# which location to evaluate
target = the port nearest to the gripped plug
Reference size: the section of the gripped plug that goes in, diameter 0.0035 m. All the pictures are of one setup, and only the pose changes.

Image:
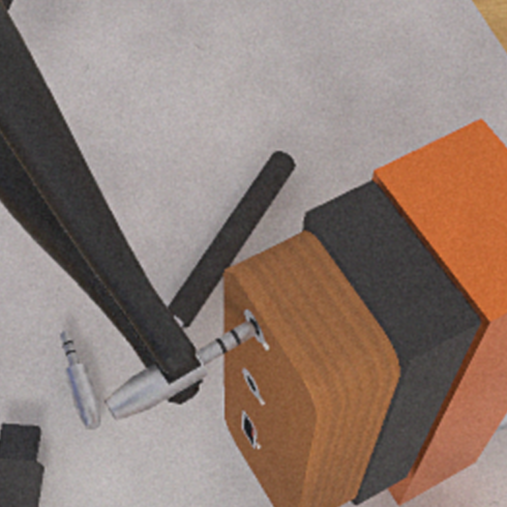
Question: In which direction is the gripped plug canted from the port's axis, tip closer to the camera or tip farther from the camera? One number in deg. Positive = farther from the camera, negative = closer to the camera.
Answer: 0.6
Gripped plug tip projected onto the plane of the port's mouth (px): (254, 326)

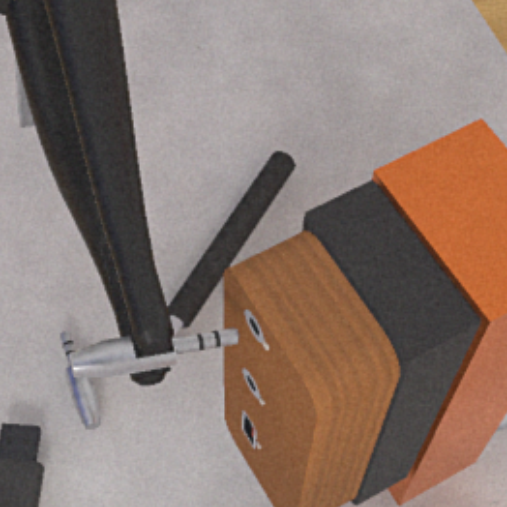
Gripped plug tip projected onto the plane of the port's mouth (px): (256, 325)

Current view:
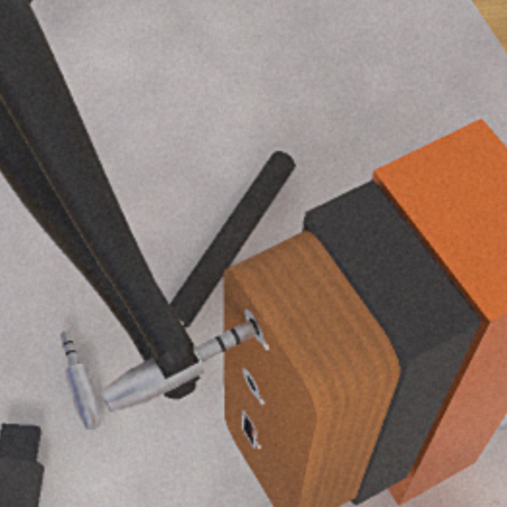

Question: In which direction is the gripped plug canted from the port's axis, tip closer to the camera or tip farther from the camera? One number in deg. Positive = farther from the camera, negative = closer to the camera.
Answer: 0.0
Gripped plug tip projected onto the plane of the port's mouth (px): (254, 326)

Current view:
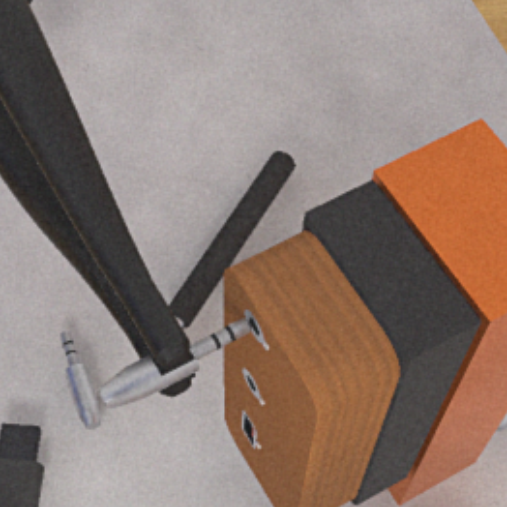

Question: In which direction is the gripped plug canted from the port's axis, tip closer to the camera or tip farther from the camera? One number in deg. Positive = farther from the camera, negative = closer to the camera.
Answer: -0.9
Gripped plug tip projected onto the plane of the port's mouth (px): (249, 323)

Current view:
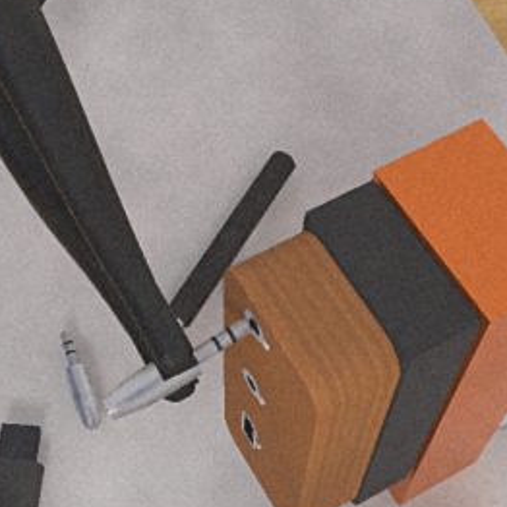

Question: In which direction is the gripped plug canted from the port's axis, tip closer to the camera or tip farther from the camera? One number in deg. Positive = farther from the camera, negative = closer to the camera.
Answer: -3.6
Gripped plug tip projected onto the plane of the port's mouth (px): (251, 322)

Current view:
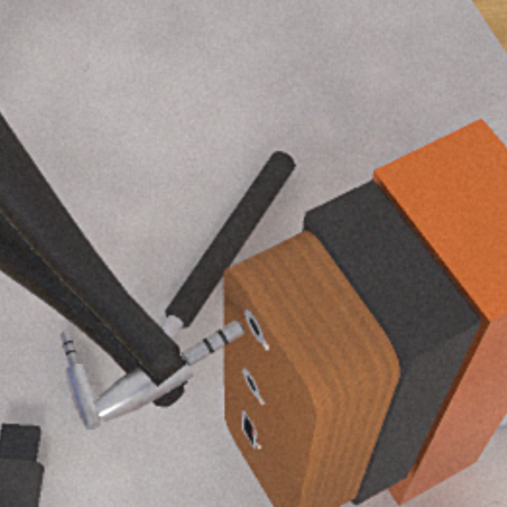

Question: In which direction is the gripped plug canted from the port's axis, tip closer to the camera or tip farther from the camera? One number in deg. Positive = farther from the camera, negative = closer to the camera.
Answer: -8.2
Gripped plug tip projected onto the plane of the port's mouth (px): (251, 320)

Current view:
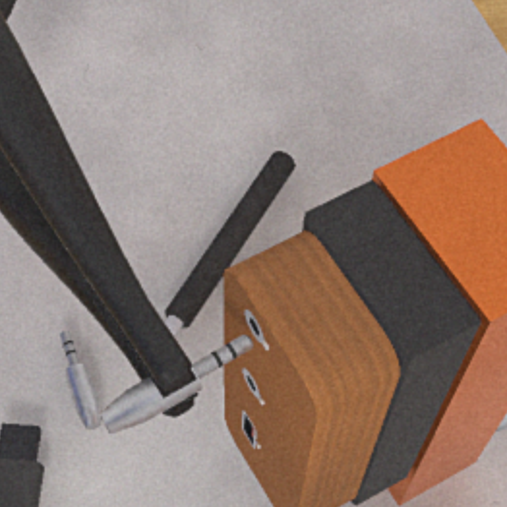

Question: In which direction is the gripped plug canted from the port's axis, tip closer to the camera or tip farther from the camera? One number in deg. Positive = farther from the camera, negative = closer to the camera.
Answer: 0.4
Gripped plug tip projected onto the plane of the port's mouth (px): (260, 335)

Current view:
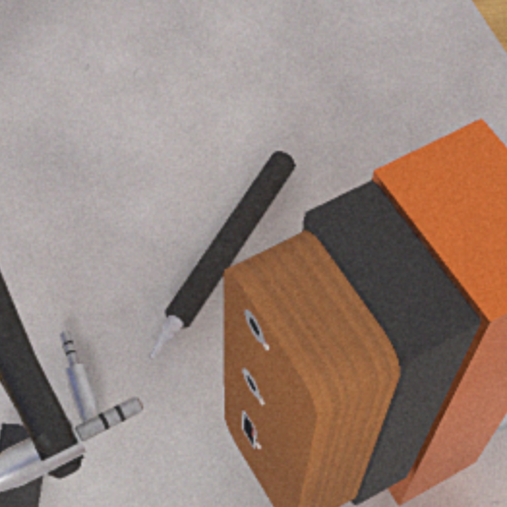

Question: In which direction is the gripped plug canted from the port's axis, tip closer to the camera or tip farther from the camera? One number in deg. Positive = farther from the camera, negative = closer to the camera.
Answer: 0.0
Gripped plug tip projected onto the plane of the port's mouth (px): (266, 338)
